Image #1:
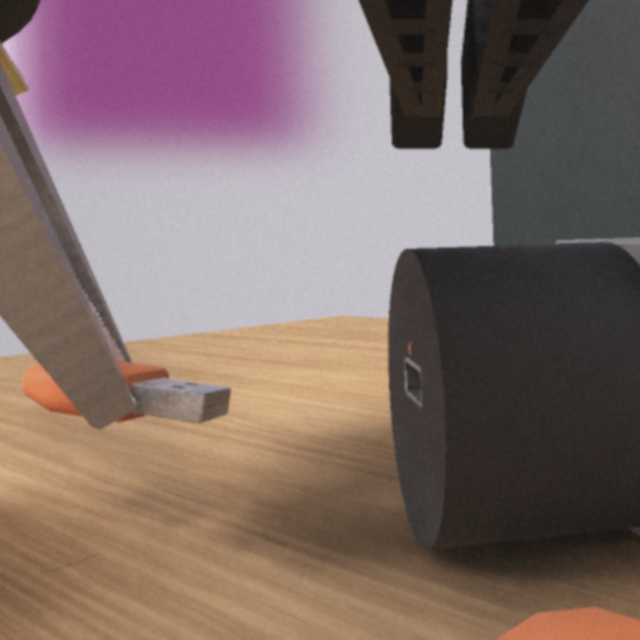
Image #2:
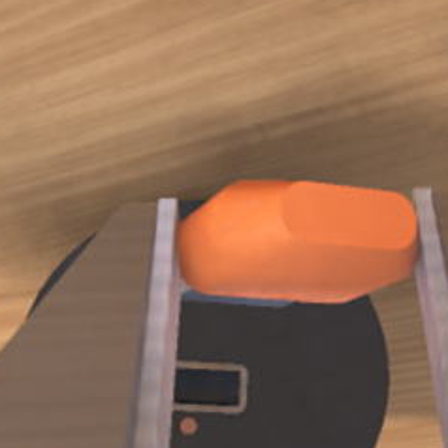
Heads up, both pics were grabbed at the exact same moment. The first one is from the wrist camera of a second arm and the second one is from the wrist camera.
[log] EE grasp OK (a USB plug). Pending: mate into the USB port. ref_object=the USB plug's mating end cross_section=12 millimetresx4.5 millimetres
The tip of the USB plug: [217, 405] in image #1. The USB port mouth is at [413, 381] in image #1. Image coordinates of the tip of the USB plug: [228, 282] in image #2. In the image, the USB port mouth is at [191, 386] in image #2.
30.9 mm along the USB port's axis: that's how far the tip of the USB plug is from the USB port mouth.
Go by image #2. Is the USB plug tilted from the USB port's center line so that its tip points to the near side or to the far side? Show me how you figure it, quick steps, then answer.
Tip at [228, 282]
20 mm back along its center line: [304, 241]
If it were straight, that would be at [233, 198]
The difference has a component of 35.3 px to the near side
At about 10.64 px/mm, that's 35.3 / 10.64 = 3.3 mm
Its back end leans asin(3.3 / 20) = 9° that way, so its tip points to the far side
Answer: Far side
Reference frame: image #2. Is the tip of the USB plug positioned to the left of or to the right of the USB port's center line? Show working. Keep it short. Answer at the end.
Tip at [228, 282], USB port at [191, 386]
Gap along the axis ≈ 30.9 mm
Pushed straight in, it lands at [223, 369]
Its miss has a component of 31.5 px right
Scale that way ≈ 7.99 px/mm
Offset = 31.5 / 7.99 = 3.9 mm
Answer: Right
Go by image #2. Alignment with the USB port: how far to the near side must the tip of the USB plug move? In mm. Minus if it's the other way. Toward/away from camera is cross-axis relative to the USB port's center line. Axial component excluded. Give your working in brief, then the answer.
Image #2: tip at [228, 282], USB port at [191, 386]
Image #1: tip at [217, 405], USB port at [413, 381]
Let g be the gap along the axis, d the offset away from image #2's camera, and s the offset to the right in image #2
s ≈ 3.9 mm
In image #2 it looks 10.4 mm out along the axis: 0.27 g + 0.96 d - 0.05 s = 10.4
In image #1 it looks 31.1 mm out along the axis: 0.98 g + 0.02 d + 0.18 s = 31.1
Solving: g = 31.0 mm, d = 2.3 mm
Answer: 2.3
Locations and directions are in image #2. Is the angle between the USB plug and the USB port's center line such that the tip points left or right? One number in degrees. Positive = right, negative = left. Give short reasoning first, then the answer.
Tip at [228, 282]
20 mm back along its center line: [304, 241]
If it were straight, that would be at [233, 198]
The difference has a component of 71.4 px right
At about 11.61 px/mm, that's 71.4 / 11.61 = 6.1 mm
Its back end leans asin(6.1 / 20) = 18° that way, so its tip points left
Answer: -18
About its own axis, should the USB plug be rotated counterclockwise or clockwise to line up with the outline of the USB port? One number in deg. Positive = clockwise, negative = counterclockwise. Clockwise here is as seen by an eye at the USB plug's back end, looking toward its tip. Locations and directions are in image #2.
4
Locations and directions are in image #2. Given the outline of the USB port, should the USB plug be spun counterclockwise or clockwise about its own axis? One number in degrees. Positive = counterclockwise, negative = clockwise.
-4
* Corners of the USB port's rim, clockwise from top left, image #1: [405, 361], [420, 371], [421, 402], [406, 389]
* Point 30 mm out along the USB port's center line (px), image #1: [221, 393]
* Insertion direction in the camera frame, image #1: [0.98, -0.03, 0.19]
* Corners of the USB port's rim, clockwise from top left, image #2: [144, 365], [241, 370], [239, 407], [140, 402]
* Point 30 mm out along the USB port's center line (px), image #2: [189, 304]
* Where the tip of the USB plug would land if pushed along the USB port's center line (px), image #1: [409, 391]
